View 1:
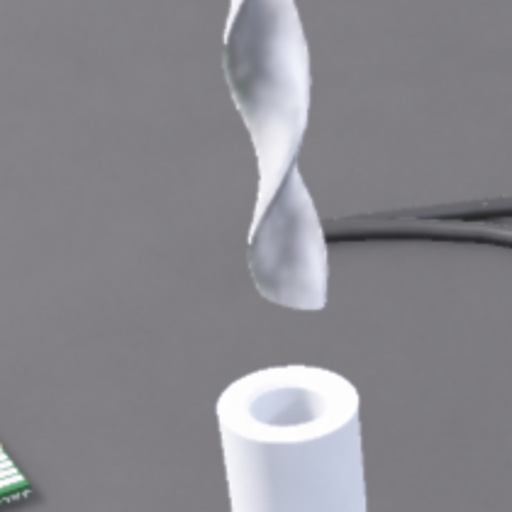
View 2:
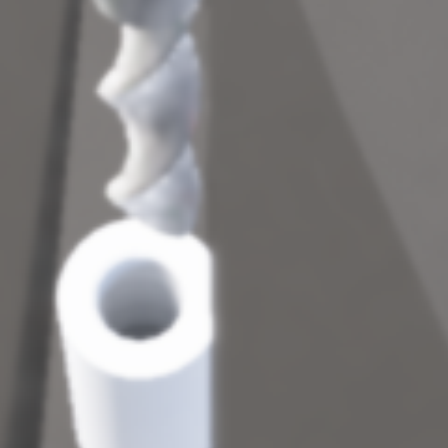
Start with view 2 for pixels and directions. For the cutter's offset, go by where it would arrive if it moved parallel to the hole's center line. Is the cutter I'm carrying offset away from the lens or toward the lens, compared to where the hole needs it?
It's offset away from the lens.

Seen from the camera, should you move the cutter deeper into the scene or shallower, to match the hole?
Shallower

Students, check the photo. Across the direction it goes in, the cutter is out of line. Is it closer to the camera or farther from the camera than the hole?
Farther

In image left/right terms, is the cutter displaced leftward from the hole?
No

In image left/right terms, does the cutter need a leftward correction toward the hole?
Yes

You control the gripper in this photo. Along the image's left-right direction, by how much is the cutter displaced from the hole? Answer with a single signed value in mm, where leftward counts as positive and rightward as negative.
-1.5 mm
